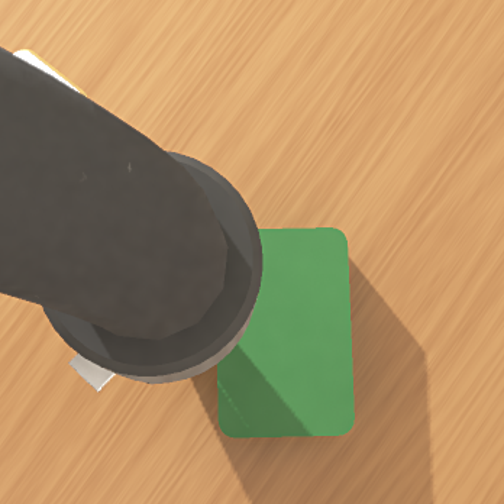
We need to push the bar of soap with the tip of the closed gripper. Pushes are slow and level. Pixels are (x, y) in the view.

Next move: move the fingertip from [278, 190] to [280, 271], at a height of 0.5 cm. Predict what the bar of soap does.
It slides along with almost no turn.
